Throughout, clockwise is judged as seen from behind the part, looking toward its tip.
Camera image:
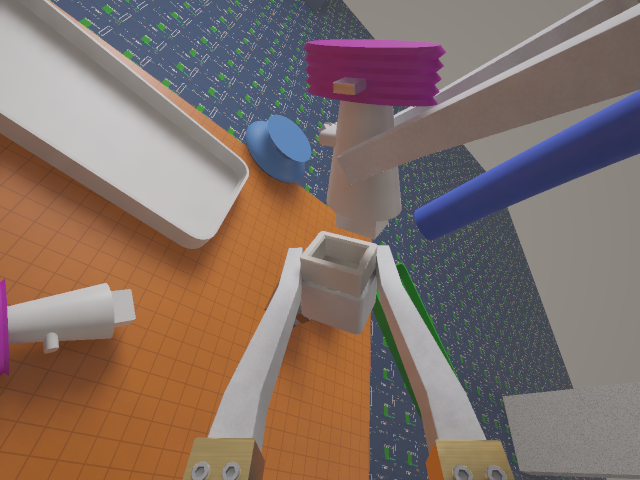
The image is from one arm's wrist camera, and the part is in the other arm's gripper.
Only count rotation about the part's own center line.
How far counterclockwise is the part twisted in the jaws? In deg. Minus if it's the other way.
-13
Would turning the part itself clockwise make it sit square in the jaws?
no
